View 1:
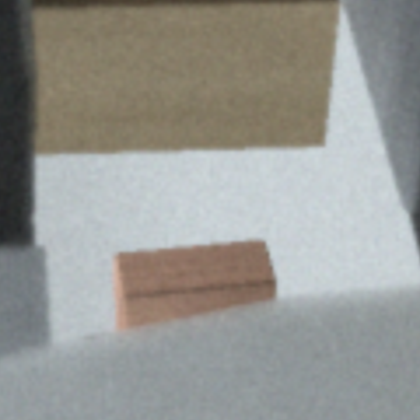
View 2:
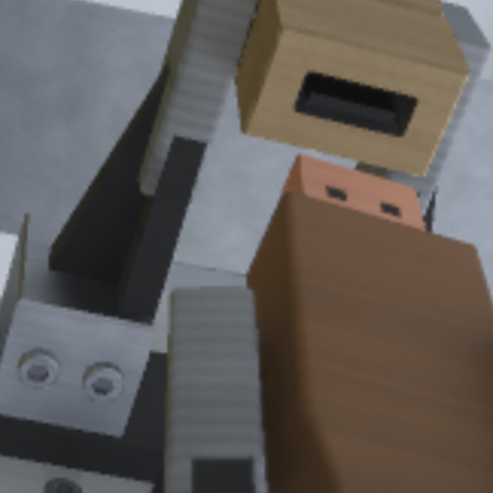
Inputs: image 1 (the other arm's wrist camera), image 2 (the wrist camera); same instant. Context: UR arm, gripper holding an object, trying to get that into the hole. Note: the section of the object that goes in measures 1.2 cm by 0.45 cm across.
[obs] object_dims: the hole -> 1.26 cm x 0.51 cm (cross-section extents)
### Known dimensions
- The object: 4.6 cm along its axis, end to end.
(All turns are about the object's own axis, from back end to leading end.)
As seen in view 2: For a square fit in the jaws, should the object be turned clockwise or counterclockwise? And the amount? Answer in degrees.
Counterclockwise, 19°
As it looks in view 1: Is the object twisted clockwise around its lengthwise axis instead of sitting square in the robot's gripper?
No
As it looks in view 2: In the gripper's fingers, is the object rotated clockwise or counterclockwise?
Clockwise
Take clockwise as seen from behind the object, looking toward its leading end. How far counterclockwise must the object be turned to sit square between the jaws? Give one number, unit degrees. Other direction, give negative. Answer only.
19
